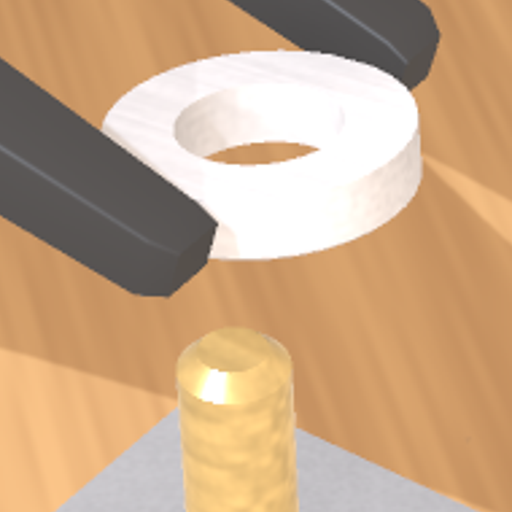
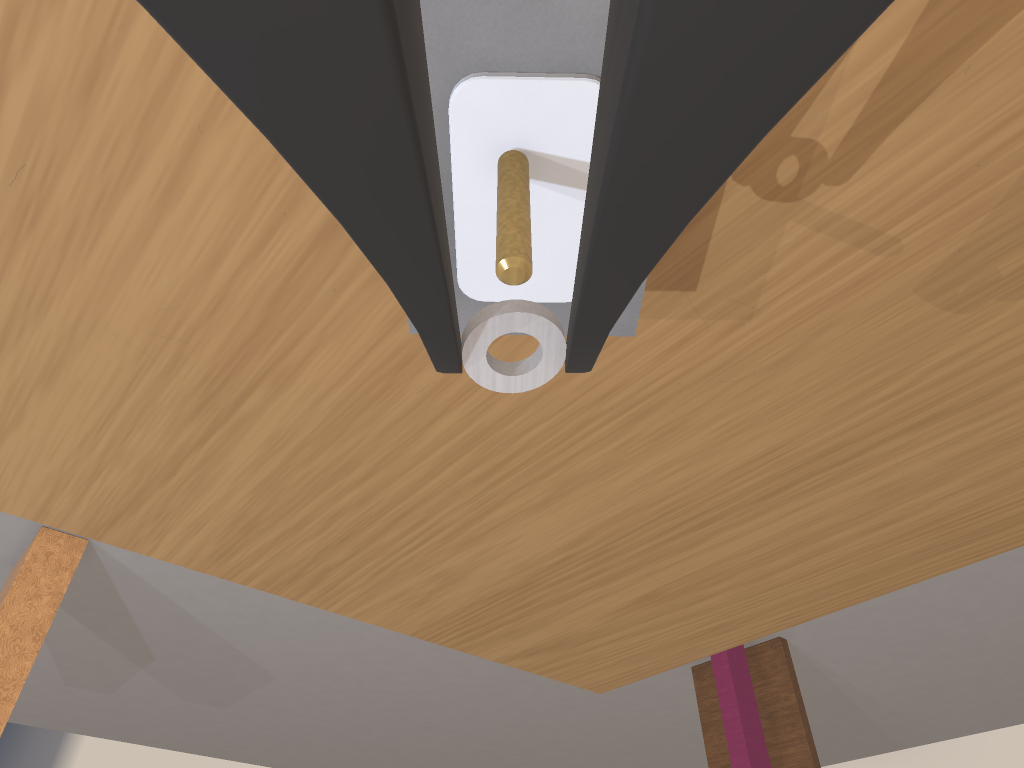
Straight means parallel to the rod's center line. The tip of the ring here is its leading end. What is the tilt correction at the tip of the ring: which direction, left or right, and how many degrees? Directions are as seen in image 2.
Right, 5°

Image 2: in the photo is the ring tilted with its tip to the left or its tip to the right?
left

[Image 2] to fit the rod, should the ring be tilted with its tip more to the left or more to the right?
right

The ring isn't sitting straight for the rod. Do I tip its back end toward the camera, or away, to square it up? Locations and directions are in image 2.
Away

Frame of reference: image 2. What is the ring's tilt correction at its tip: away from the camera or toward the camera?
The tip needs 6° toward the camera.

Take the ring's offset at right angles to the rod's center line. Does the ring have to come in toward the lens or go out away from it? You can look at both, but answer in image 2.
in

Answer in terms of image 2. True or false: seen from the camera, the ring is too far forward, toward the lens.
False
